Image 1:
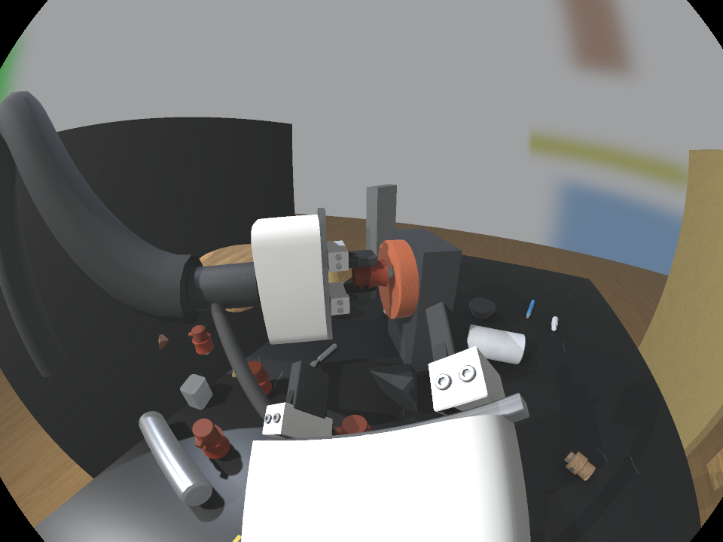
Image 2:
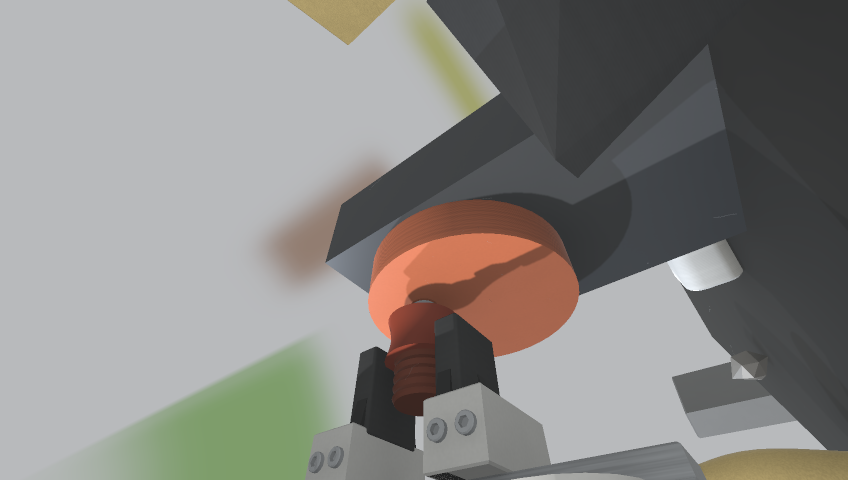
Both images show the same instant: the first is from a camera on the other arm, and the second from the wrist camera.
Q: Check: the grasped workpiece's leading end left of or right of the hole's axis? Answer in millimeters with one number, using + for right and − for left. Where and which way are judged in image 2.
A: 0.0

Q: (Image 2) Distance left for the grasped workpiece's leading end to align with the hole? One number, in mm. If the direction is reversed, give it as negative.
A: 0.0

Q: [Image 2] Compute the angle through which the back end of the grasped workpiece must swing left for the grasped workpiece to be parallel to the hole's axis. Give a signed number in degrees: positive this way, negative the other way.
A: 0.0

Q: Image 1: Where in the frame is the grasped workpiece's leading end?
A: (391, 272)

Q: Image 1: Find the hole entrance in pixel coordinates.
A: (391, 272)

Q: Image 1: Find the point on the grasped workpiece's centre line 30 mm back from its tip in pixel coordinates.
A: (360, 274)

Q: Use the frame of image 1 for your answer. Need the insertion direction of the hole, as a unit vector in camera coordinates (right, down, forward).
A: [0.97, -0.08, 0.21]

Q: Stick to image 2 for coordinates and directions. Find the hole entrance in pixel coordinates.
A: (424, 306)

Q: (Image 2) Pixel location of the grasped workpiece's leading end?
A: (424, 307)

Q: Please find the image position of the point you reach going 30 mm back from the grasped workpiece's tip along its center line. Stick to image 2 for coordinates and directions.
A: (423, 383)

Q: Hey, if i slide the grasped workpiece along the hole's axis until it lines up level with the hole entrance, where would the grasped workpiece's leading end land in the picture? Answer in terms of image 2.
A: (424, 306)

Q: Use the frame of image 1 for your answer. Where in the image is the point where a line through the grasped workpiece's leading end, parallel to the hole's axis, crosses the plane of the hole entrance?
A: (391, 272)
